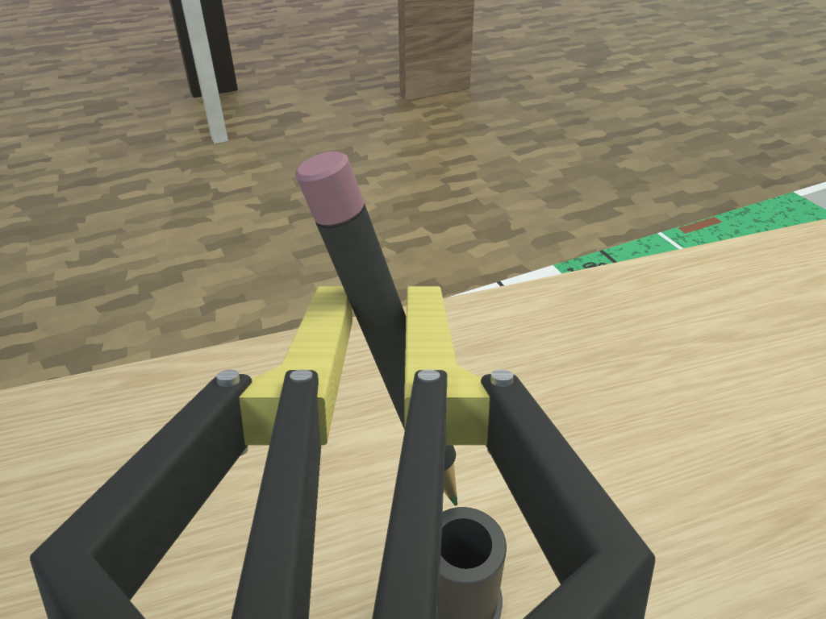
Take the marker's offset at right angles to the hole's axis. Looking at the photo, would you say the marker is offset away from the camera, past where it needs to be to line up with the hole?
Yes

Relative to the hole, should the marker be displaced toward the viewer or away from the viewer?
Toward the viewer

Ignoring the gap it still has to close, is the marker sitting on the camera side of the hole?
No

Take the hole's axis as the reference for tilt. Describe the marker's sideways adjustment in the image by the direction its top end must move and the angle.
Right, 15°

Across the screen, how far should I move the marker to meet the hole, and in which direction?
4.3 mm to the right
